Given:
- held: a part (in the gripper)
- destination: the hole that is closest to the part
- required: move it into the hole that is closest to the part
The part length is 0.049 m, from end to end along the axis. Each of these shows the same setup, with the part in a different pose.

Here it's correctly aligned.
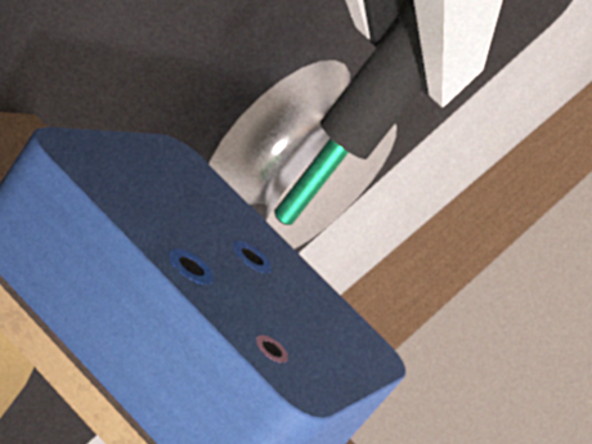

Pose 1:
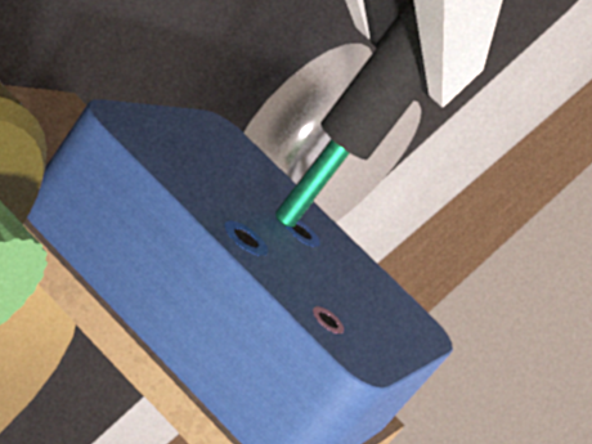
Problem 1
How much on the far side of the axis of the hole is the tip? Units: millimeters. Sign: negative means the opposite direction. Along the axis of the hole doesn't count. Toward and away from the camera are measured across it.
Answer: -2.1

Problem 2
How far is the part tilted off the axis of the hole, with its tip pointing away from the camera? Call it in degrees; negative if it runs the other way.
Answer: 0

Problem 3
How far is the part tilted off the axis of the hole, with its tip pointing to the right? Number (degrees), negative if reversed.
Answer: 1
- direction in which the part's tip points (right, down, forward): [-0.62, 0.73, 0.29]
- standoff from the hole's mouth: 0.2 mm

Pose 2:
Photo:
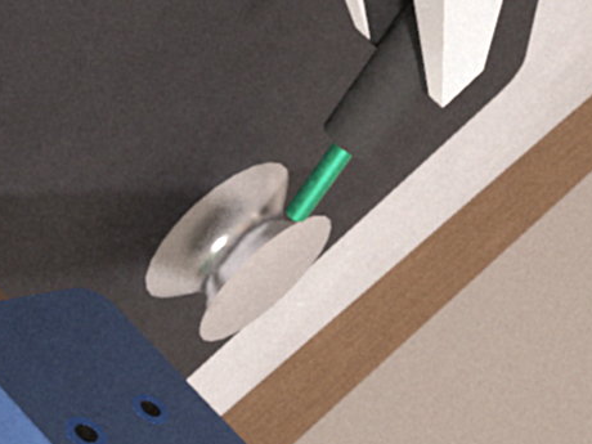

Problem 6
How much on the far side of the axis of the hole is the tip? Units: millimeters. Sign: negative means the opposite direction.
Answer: -3.1

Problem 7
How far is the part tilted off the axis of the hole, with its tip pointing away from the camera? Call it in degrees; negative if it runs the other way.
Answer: 7

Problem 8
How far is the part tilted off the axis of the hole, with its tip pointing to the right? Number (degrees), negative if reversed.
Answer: 2
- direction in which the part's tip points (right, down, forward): [-0.59, 0.69, 0.43]
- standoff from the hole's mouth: 51.3 mm

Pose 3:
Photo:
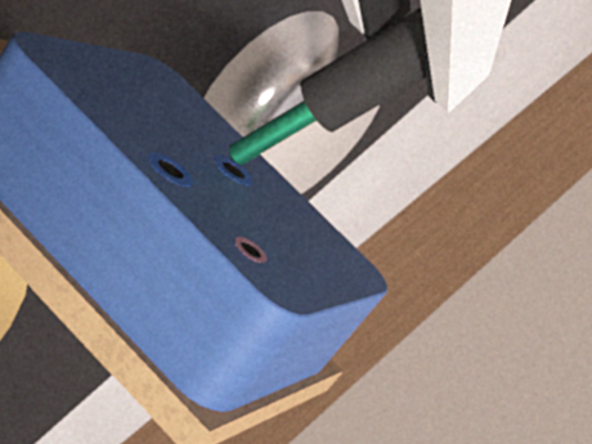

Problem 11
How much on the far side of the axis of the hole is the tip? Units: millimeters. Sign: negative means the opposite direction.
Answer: -1.1

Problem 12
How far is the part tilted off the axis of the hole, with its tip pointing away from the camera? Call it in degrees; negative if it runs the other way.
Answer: 8

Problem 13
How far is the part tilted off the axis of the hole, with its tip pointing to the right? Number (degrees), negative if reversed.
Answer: -20
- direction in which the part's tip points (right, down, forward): [-0.85, 0.43, 0.31]
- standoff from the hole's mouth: 2.5 mm

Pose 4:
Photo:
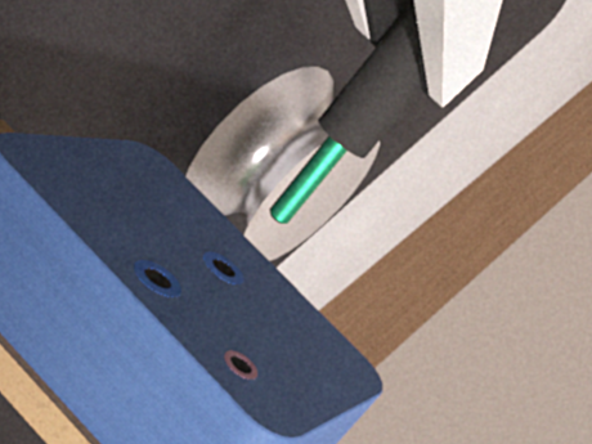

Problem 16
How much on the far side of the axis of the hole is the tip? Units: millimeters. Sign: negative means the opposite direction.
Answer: 5.1

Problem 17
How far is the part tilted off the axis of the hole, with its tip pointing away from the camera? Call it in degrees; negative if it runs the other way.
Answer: -1

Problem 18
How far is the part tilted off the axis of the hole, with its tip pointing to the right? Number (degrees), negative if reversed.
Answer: -1
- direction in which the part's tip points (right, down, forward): [-0.65, 0.72, 0.26]
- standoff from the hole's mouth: 10.9 mm
